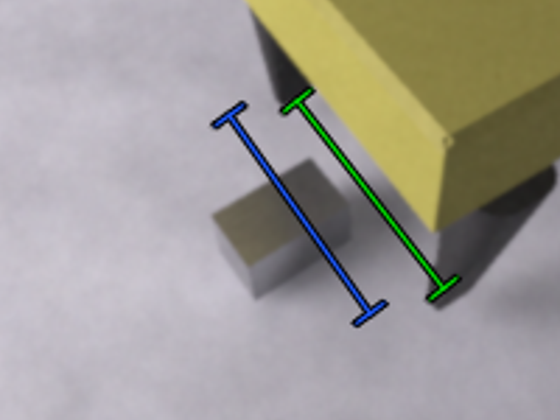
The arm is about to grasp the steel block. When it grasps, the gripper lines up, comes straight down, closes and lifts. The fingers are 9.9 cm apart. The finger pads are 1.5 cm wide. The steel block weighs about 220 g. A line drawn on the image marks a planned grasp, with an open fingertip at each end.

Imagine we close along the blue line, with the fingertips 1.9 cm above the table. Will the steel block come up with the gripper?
Yes
